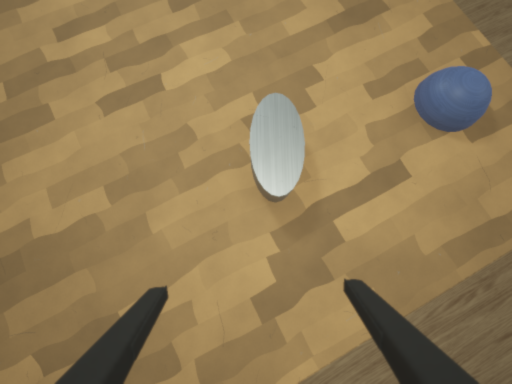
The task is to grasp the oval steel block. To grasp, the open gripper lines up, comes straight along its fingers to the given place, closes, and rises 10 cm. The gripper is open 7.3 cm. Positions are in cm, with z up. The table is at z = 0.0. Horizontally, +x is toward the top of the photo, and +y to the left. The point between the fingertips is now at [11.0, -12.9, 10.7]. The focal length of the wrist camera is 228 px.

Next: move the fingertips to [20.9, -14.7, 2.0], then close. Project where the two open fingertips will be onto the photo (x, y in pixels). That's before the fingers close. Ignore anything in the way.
[234, 149] and [317, 146]

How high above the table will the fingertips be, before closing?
2.0 cm

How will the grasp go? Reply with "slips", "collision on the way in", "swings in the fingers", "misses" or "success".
success
